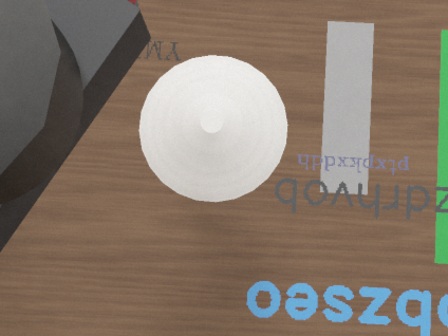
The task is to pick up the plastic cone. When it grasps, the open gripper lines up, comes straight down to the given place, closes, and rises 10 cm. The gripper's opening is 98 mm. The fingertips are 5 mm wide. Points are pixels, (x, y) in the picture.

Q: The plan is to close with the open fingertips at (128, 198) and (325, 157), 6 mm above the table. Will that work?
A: No
